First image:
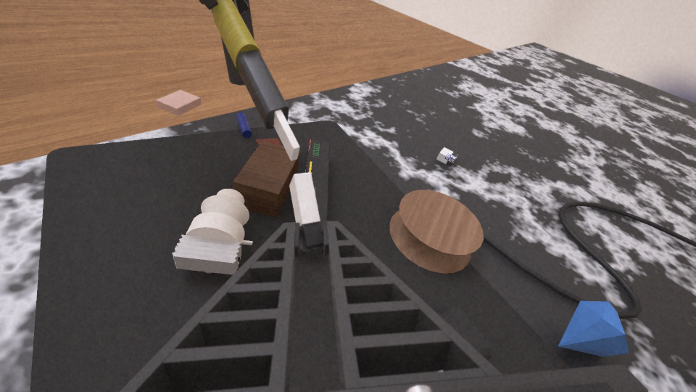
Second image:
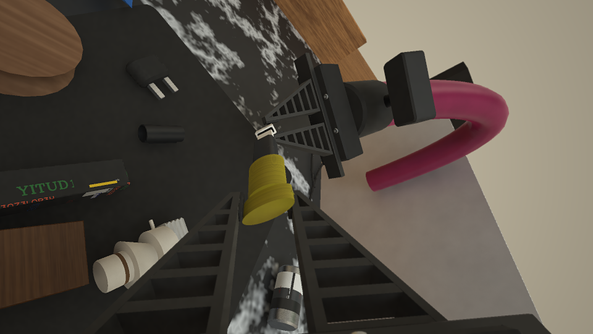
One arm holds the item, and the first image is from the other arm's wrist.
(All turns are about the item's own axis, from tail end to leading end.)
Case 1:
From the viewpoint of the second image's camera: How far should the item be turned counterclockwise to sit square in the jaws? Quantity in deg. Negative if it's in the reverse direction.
-27
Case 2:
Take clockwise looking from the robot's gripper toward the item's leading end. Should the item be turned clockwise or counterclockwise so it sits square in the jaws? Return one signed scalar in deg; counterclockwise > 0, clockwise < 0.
-27
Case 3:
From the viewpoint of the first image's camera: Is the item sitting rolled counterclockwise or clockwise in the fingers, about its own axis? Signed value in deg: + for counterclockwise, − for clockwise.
-27
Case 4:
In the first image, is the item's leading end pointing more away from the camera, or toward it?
toward
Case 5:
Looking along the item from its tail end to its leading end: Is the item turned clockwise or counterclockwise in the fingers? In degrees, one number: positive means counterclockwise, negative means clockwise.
27
